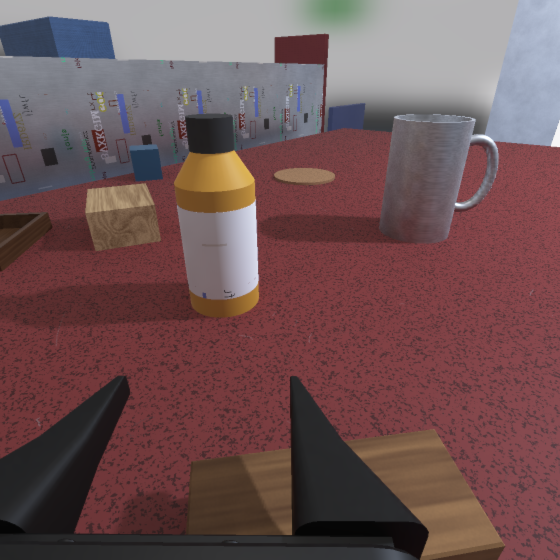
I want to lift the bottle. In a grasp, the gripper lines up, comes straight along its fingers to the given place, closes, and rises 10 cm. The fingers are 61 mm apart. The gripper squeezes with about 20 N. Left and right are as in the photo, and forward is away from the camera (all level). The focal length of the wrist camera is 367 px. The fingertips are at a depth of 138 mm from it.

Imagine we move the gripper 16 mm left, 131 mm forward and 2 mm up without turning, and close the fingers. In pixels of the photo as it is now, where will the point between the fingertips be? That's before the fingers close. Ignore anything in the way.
(217, 241)

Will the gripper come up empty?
No.
